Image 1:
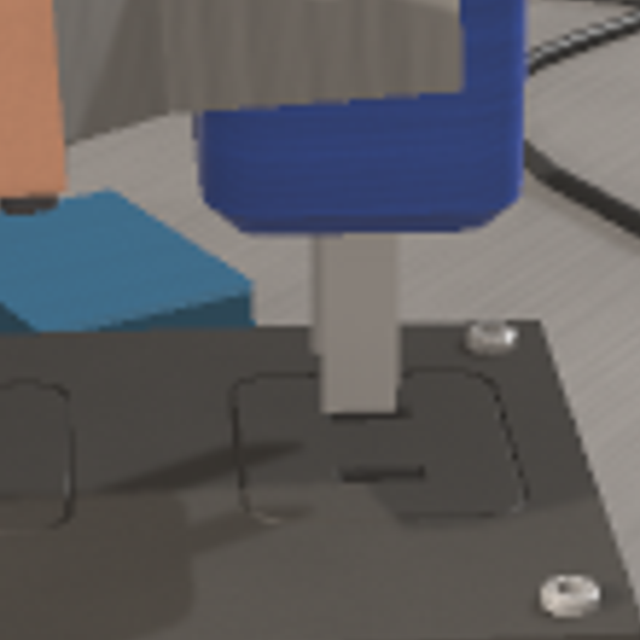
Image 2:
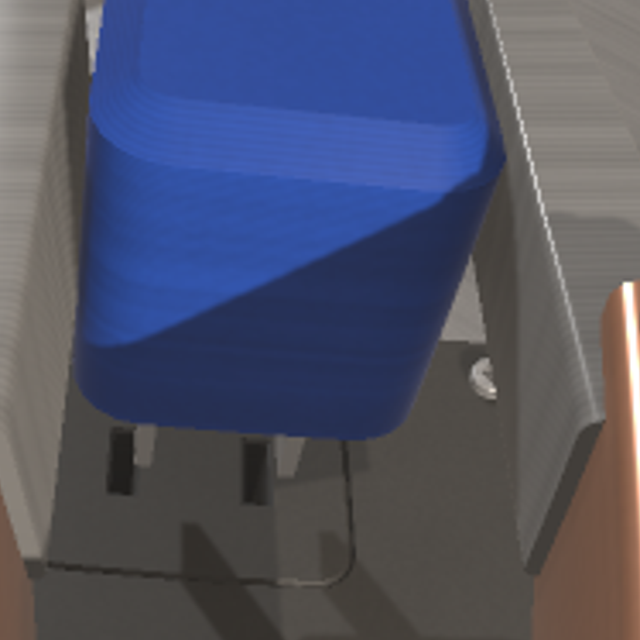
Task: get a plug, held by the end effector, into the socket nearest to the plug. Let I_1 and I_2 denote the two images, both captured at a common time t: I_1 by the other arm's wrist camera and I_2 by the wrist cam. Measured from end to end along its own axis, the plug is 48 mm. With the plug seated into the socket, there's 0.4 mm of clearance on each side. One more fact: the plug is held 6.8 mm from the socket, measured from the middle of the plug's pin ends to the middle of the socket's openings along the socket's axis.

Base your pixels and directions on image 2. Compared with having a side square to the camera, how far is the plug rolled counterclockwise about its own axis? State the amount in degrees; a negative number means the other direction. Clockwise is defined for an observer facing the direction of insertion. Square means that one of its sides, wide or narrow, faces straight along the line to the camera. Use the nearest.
9

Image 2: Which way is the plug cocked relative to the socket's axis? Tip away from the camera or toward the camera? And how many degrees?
0°

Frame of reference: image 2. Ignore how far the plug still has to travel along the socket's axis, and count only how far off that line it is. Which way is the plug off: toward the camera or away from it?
Toward the camera, 2 mm.

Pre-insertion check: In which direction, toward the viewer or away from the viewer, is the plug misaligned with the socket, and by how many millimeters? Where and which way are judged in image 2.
Toward the viewer, 2 mm
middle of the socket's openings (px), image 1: (374, 442)
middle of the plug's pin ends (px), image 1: (353, 381)
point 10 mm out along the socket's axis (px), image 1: (375, 340)
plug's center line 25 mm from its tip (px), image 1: (354, 112)
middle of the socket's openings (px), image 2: (190, 466)
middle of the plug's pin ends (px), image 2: (213, 445)
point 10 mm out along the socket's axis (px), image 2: (202, 404)
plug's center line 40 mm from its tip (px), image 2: (285, 97)
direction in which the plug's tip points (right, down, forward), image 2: [-0.13, 0.76, 0.63]
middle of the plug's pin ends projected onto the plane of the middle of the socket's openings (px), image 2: (205, 485)
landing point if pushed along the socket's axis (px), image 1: (352, 450)
